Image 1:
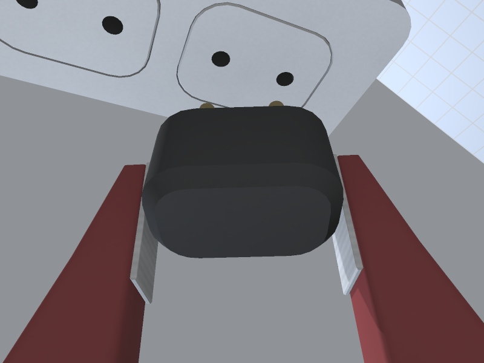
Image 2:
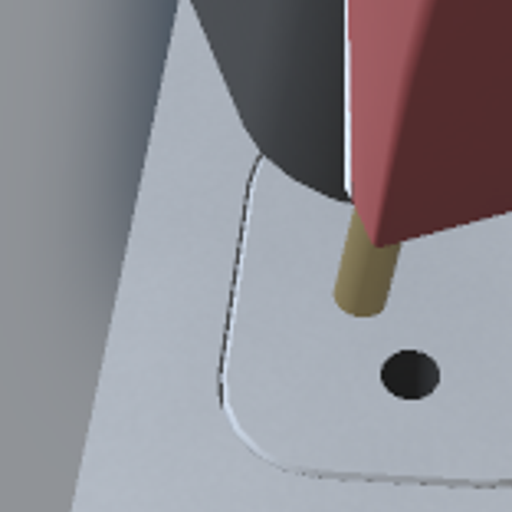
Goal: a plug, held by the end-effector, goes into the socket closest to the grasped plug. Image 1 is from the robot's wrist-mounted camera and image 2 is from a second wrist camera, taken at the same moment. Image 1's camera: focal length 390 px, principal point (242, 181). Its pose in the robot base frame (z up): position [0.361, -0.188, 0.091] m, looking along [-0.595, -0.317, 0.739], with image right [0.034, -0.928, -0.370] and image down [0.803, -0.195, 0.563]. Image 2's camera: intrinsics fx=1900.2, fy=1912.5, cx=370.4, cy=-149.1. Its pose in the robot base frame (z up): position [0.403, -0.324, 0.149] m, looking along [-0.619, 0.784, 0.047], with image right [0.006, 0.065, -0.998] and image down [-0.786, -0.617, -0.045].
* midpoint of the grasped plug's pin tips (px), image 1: (241, 107)
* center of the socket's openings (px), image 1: (253, 69)
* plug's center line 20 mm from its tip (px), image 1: (242, 152)
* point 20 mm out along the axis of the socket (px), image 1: (258, 121)
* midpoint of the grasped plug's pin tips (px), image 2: (321, 216)
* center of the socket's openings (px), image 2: (415, 282)
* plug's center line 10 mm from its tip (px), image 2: (341, 127)
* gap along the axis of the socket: 7.1 mm
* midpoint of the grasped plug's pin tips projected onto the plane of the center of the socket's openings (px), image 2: (322, 271)
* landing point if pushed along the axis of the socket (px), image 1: (240, 90)
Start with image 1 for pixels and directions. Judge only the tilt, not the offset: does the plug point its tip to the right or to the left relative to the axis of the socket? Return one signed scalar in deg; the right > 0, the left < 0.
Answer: 1
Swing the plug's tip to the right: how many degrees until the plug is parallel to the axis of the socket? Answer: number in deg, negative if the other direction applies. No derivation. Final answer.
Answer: -1
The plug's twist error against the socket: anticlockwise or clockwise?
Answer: The twist error is anticlockwise.
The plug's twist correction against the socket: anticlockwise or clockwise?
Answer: The twist correction is clockwise.
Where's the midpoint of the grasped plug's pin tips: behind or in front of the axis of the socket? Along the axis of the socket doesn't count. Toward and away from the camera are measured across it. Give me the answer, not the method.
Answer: behind
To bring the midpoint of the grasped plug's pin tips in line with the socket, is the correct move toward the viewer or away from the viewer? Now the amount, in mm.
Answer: 7.1 mm toward
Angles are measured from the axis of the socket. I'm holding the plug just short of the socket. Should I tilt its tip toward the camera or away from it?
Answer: Toward the camera.
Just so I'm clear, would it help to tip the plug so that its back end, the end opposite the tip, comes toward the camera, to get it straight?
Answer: No
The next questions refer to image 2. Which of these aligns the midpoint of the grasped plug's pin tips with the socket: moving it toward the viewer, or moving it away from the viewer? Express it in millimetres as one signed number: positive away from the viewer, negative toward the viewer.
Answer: -1.1
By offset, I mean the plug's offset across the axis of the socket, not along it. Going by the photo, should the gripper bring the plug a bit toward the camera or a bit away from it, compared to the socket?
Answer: A bit toward the camera, 1.1 mm.
